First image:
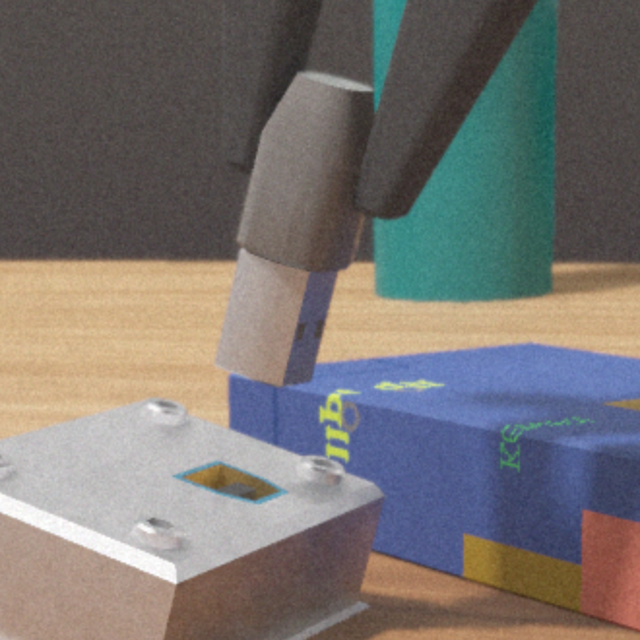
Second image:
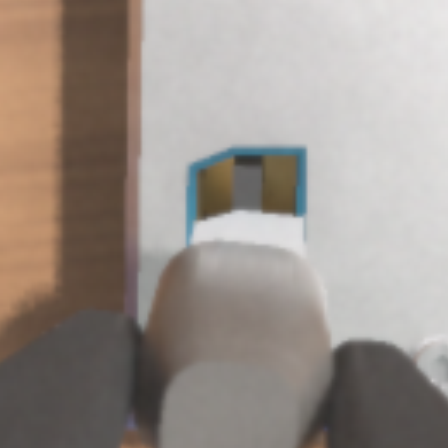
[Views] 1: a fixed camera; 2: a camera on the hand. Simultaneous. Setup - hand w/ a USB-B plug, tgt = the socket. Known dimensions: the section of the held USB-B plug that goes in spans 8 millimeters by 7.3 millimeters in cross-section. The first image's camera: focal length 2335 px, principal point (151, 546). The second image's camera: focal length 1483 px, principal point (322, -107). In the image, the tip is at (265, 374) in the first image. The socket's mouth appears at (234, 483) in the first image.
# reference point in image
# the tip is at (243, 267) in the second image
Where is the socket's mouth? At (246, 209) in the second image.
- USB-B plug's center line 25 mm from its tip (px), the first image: (325, 124)
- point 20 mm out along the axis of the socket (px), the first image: (280, 290)
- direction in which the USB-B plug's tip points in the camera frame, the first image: [-0.21, 0.92, 0.32]
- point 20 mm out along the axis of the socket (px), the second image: (238, 282)
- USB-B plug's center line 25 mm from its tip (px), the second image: (231, 397)
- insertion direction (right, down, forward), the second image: [-0.03, -0.02, 1.00]
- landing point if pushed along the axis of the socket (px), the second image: (247, 228)
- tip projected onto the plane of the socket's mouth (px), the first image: (239, 480)
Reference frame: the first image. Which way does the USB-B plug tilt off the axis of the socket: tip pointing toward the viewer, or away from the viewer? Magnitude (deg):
0°
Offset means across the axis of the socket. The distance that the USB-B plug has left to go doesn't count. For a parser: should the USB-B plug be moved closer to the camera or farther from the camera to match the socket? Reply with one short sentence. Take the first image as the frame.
It should be moved closer to the camera.
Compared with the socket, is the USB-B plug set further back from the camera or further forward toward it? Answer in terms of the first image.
Further back
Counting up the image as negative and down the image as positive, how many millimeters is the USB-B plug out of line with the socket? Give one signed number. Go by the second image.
+1.4 mm
